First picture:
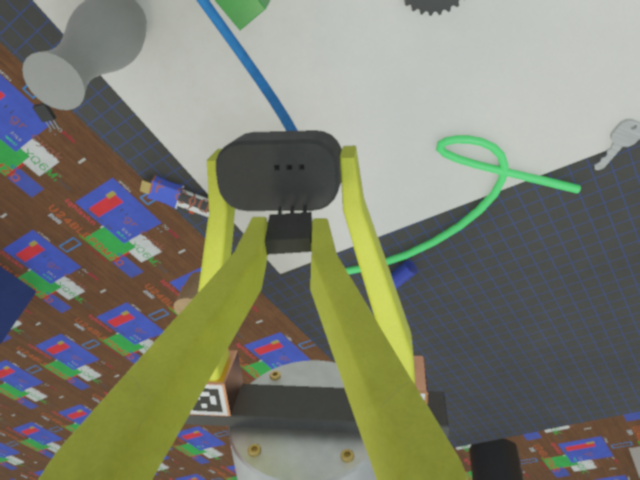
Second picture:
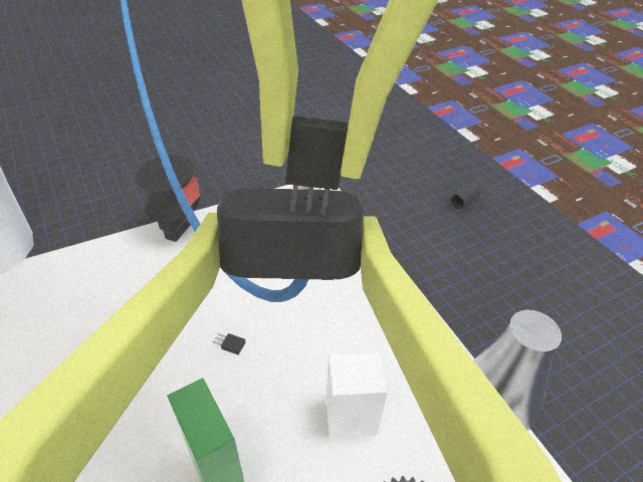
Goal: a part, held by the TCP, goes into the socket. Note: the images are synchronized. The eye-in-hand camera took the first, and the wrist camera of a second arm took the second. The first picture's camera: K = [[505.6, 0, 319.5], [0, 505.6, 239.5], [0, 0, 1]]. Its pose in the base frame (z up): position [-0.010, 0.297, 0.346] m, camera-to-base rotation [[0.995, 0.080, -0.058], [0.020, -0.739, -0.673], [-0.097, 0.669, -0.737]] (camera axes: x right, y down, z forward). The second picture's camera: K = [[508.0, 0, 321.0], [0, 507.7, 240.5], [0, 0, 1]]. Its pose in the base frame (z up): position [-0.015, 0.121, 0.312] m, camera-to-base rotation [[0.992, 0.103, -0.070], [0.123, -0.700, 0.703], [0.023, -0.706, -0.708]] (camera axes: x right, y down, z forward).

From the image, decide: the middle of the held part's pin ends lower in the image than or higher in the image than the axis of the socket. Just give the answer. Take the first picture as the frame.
Lower
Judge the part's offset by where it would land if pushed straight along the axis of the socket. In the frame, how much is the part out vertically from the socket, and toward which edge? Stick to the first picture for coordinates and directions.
11 mm, toward the bottom edge
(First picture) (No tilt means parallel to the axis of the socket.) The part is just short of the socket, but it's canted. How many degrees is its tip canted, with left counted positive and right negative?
+7°
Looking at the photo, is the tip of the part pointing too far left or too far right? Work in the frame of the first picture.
It's pointing too far left.
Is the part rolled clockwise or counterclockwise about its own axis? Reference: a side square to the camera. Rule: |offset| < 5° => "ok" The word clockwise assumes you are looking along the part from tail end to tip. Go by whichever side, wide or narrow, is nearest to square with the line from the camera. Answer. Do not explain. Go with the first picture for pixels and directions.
Counterclockwise
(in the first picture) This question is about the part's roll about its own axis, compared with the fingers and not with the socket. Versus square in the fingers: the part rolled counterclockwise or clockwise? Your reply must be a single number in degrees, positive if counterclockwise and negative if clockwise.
6
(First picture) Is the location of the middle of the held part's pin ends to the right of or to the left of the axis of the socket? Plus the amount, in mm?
Right, 1 mm
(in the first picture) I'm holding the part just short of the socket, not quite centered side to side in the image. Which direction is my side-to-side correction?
Leftward.
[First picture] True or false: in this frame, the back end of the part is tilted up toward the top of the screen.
False
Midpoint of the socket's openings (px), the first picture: (289, 167)
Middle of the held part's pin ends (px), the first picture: (292, 207)
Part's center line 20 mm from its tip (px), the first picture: (288, 243)
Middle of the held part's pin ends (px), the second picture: (307, 212)
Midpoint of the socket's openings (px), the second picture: (307, 197)
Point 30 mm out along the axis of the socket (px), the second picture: (309, 72)
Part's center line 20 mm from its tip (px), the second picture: (319, 129)
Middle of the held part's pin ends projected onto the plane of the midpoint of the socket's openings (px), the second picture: (307, 214)
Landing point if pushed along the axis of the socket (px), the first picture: (293, 206)
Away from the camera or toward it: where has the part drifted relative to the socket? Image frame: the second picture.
Toward it
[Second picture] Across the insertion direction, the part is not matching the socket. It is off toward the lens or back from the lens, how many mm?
Toward the lens, 11 mm.
